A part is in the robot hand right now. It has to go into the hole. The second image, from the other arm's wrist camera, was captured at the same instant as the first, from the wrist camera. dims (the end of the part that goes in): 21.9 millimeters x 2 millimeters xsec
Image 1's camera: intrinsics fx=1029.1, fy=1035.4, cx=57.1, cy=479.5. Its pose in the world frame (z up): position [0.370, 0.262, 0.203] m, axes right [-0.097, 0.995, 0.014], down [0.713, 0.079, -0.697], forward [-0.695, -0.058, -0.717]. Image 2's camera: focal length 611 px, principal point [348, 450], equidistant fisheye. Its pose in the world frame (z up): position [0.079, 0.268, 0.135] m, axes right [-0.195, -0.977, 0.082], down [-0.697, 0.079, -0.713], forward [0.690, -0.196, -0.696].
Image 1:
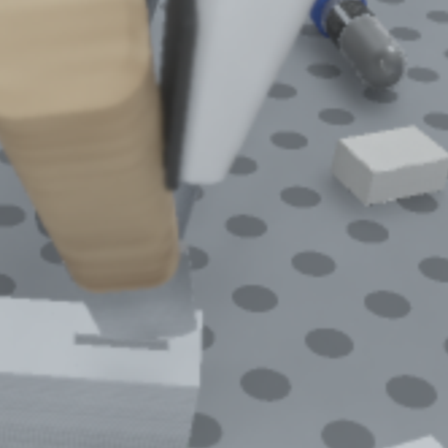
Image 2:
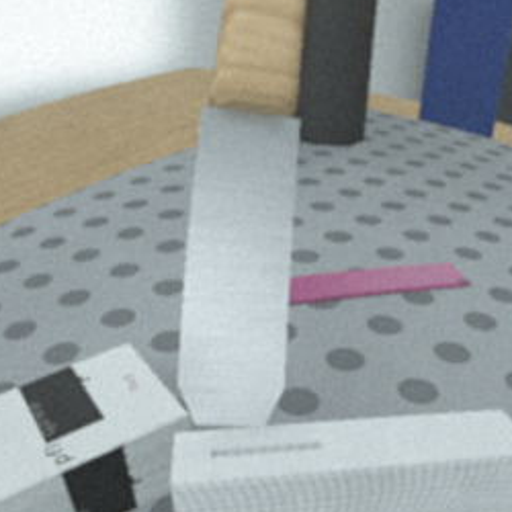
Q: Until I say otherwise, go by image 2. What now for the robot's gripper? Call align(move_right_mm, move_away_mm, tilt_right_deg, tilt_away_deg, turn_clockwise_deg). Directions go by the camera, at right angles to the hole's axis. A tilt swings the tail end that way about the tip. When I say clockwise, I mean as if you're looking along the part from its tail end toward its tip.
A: align(7.3, -1.4, -5, -24, 6)
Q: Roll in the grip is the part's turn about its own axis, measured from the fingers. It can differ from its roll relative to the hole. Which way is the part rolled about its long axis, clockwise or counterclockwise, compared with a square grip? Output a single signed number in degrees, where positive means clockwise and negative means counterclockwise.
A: -2
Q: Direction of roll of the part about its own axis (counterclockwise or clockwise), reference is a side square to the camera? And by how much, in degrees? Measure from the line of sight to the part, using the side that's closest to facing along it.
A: 8 degrees counterclockwise
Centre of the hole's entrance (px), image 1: [121, 341]
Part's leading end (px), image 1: [151, 337]
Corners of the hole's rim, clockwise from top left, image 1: [74, 333], [168, 339], [168, 350], [73, 344]
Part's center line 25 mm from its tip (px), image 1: [143, 312]
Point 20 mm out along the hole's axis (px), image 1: [124, 290]
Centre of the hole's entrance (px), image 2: [266, 449]
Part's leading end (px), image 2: [229, 425]
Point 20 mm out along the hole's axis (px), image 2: [262, 357]
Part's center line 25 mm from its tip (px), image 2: [235, 304]
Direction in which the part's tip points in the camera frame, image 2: [-0.04, 1.00, 0.06]
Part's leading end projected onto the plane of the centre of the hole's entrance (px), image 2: [231, 448]
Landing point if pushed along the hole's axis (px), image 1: [150, 349]
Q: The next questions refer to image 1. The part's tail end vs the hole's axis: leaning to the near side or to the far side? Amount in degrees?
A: 24 degrees to the near side
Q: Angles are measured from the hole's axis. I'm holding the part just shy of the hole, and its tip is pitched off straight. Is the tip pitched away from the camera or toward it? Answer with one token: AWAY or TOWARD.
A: AWAY
